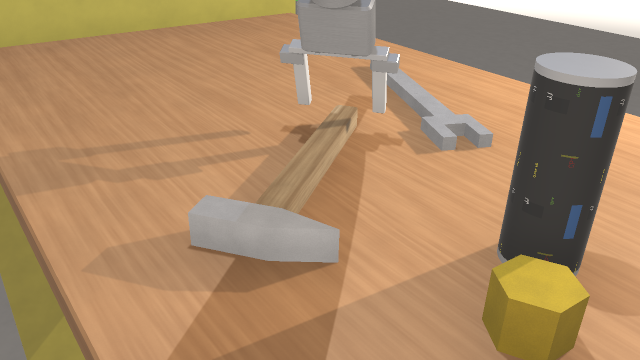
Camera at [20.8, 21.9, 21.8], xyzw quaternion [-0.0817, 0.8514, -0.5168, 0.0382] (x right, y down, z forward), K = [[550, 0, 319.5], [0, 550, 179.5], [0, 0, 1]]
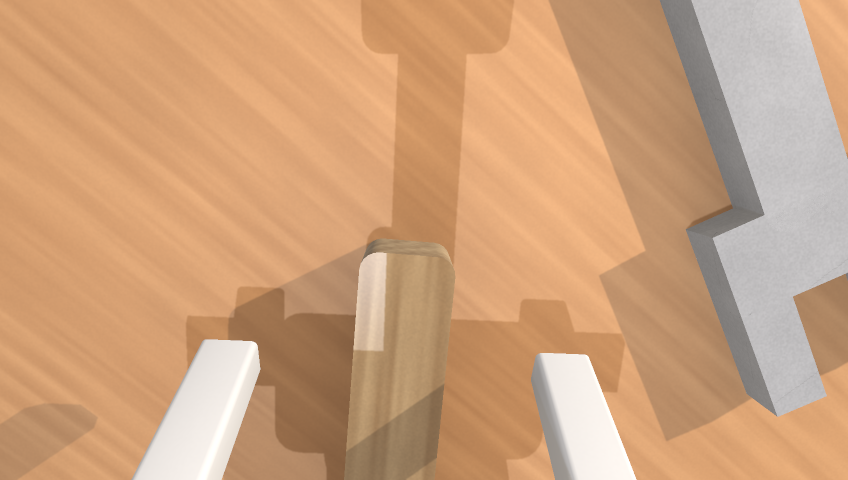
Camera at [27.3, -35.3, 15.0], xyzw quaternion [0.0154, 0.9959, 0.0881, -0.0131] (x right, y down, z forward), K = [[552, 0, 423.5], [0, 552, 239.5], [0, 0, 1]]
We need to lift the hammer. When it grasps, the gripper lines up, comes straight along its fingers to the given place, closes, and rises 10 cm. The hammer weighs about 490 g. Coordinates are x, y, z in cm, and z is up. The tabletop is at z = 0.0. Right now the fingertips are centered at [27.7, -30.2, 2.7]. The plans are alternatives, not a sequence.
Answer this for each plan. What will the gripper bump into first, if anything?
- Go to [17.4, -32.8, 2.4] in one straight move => Nothing
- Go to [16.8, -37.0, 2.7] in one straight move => Nothing
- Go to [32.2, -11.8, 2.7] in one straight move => Nothing
